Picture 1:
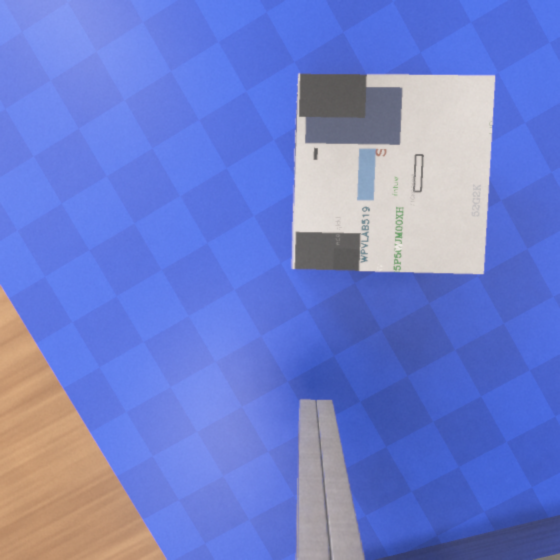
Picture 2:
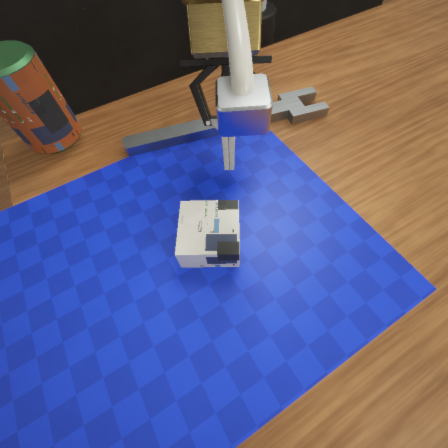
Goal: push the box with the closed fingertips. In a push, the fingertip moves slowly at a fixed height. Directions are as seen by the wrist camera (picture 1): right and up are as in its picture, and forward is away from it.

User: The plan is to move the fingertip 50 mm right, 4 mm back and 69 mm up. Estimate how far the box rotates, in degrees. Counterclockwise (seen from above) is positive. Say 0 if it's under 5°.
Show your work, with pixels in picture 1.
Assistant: The push goes from (314, 420) to (460, 227).
In picture 1, it goes mostly up.
The center of mass is at (376, 188). Projected to the push's height, it's at (381, 183).
The push's line passes right of the center of mass.
Pushing up, right of the center of mass, turns it counterclockwise.
Answer: 33

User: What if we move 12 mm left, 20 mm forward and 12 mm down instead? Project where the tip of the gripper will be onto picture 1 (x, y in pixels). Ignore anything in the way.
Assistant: (281, 426)
